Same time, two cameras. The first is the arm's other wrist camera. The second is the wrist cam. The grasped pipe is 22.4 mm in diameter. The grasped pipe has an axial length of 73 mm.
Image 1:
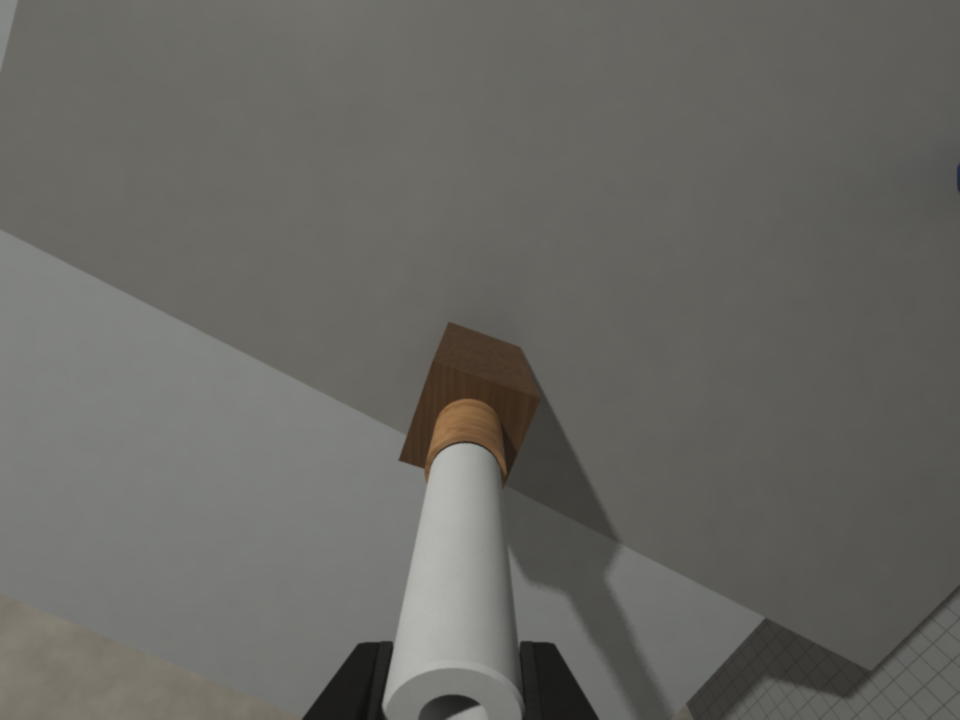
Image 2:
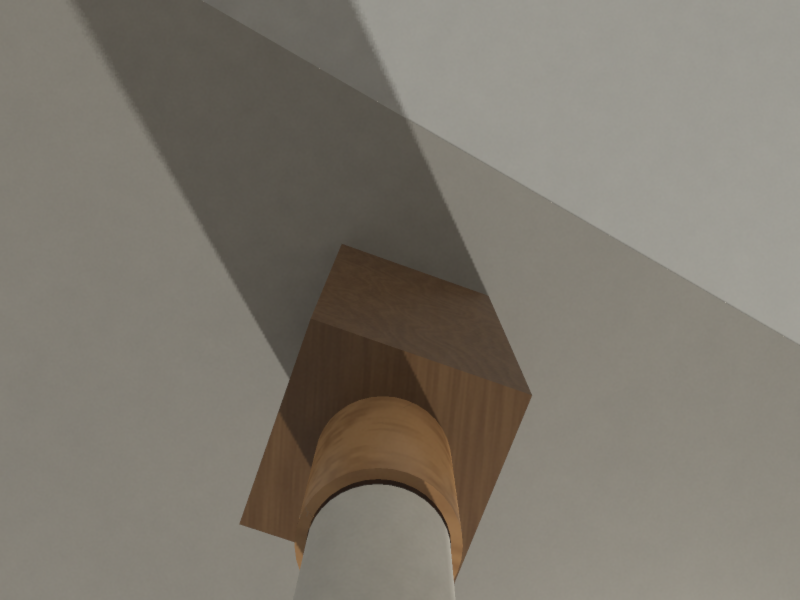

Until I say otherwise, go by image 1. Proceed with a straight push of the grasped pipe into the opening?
Yes. It's lined up and straight, so slide it straight in.
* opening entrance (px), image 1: (465, 473)
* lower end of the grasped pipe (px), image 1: (465, 475)
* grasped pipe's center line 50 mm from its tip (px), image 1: (459, 601)
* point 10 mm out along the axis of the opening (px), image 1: (464, 490)
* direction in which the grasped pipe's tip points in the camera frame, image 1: [-0.01, -0.26, 0.97]
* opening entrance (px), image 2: (378, 546)
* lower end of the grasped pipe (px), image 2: (378, 551)
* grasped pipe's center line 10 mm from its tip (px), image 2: (376, 586)
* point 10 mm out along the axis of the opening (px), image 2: (376, 580)
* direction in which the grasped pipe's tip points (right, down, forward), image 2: [0.01, -0.23, 0.97]
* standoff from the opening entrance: 0.001 m
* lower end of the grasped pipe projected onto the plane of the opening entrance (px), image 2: (378, 547)
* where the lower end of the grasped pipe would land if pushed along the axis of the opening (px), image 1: (465, 473)
